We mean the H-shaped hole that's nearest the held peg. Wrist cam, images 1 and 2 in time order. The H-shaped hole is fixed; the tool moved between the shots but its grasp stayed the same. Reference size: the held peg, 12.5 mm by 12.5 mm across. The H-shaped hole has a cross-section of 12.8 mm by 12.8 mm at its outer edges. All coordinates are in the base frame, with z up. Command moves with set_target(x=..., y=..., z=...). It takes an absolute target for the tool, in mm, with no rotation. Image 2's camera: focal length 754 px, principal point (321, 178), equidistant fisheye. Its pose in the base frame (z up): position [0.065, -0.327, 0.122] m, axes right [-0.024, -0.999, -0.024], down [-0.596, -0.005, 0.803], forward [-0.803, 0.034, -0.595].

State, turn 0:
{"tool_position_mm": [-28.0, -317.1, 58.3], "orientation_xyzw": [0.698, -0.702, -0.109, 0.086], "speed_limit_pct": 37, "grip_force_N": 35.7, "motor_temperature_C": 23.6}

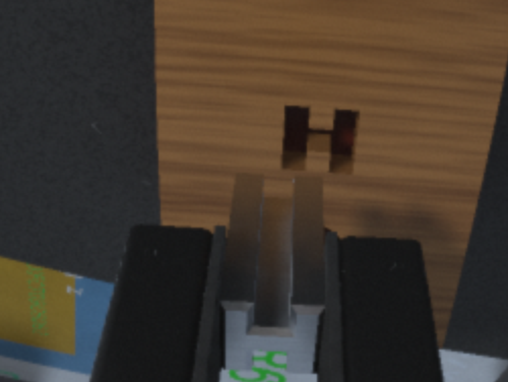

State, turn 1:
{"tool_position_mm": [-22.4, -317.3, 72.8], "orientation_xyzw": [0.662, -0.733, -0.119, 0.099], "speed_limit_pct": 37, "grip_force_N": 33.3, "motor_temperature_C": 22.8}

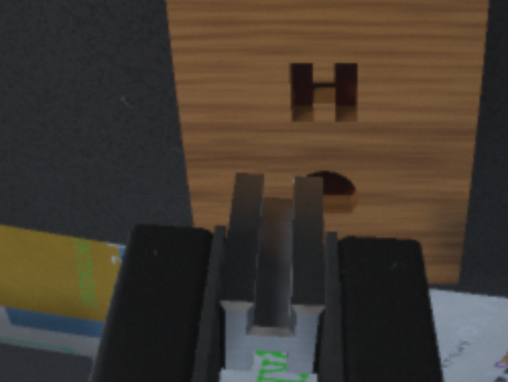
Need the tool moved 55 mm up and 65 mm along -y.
set_target(x=-22.4, y=-382.3, z=127.8)
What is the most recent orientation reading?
[0.662, -0.733, -0.119, 0.099]
